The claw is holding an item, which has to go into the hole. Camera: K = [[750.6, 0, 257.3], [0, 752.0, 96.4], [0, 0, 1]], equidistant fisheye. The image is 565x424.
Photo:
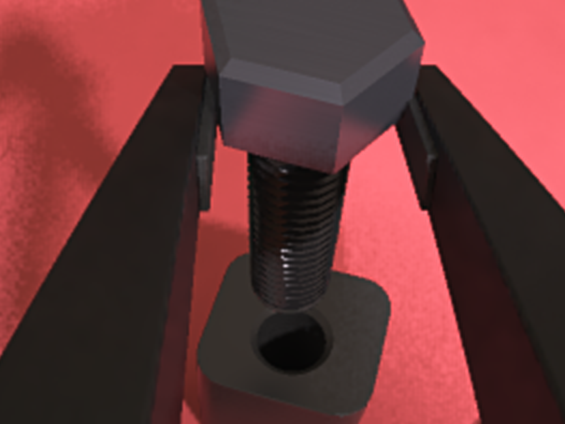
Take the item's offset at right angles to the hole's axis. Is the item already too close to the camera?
Yes

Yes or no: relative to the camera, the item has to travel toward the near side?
No

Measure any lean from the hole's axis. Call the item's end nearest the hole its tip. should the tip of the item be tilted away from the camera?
no

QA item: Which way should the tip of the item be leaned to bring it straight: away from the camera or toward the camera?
The tip should be leaned 5° toward the camera.

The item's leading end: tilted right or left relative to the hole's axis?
Right

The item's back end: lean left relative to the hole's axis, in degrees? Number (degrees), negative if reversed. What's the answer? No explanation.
+2
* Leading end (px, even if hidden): (289, 279)
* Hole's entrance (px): (291, 337)
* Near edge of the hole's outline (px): (286, 368)
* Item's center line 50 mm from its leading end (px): (298, 163)
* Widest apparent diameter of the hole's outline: 70 px
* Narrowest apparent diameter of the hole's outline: 62 px
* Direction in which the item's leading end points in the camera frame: [0.00, 0.64, 0.77]
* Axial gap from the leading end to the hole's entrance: 39.0 mm
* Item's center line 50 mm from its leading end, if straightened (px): (308, 146)
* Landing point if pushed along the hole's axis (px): (279, 347)
